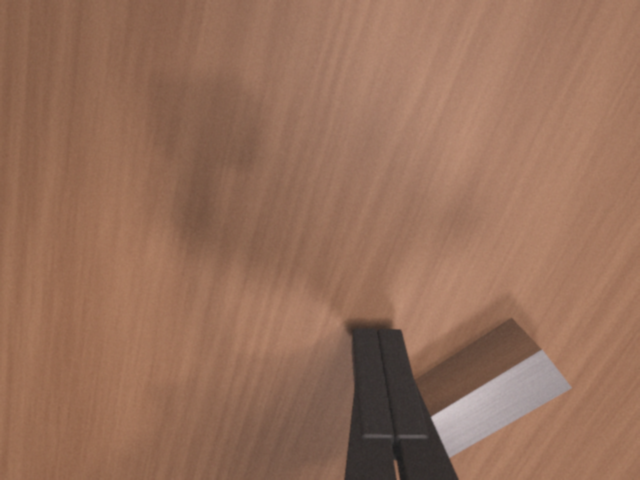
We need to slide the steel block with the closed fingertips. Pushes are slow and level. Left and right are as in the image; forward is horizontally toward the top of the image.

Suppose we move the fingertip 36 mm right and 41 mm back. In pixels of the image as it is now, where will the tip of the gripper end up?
(455, 423)

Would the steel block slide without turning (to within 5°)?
No.

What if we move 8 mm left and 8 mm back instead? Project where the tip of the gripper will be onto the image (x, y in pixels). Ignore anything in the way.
(355, 355)
